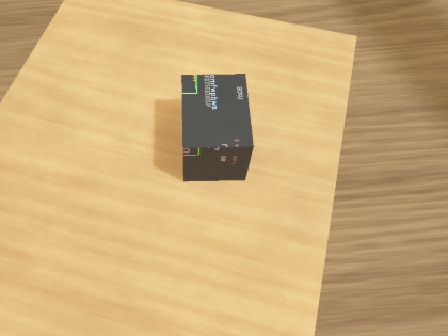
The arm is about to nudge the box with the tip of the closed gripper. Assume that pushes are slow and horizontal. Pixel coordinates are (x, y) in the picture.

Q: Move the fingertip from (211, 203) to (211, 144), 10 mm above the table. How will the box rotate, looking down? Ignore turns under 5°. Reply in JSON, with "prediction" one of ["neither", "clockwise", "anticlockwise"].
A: {"prediction": "neither"}
